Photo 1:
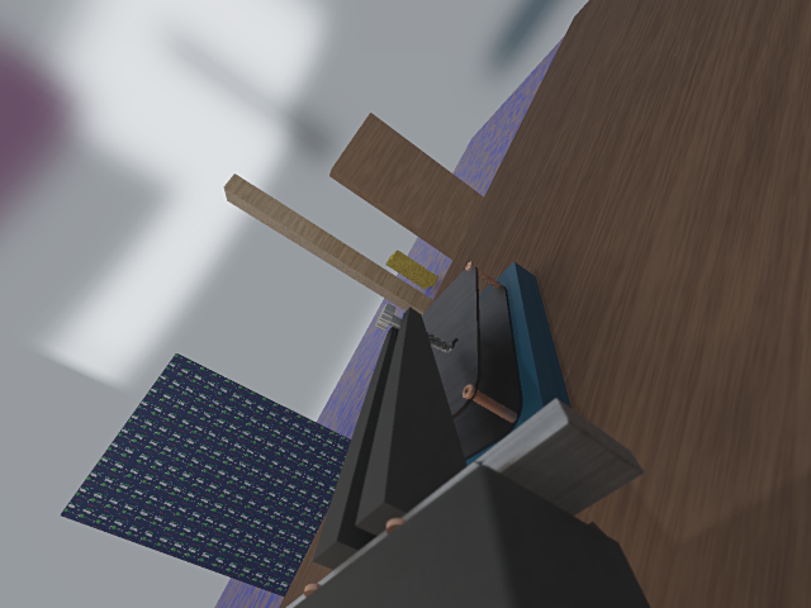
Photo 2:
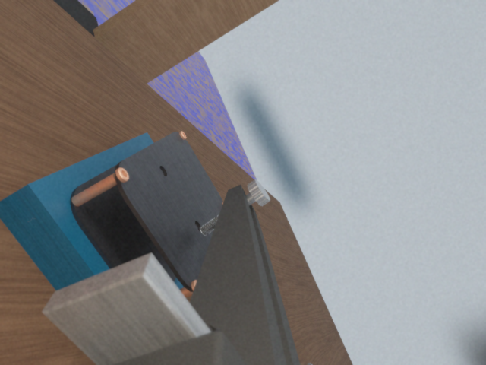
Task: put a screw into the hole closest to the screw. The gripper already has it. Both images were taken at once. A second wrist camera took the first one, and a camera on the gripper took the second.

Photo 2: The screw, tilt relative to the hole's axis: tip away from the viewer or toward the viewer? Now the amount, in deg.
0°
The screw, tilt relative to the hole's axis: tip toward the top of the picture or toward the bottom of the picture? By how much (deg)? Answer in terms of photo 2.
Down, 8°
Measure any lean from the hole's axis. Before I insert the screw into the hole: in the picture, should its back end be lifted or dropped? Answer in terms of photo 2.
Dropped
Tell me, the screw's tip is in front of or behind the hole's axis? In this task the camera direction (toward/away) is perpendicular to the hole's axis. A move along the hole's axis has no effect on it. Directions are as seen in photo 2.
In front
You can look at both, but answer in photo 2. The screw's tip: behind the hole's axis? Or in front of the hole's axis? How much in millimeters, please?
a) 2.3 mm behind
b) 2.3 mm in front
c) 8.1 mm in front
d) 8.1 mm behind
c
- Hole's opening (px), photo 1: (454, 343)
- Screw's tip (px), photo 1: (449, 348)
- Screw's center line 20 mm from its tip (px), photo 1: (417, 332)
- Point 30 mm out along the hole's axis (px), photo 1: (411, 316)
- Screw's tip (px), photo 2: (202, 231)
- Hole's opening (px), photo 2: (198, 225)
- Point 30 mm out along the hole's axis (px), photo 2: (241, 203)
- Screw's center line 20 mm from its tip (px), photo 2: (230, 212)
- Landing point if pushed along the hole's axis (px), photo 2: (196, 234)
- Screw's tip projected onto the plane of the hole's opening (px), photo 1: (455, 352)
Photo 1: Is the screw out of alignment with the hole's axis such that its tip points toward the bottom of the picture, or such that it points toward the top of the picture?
Up
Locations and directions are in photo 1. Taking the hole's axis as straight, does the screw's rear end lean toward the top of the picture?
No
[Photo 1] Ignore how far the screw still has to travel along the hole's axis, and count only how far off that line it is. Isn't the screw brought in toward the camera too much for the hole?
Yes
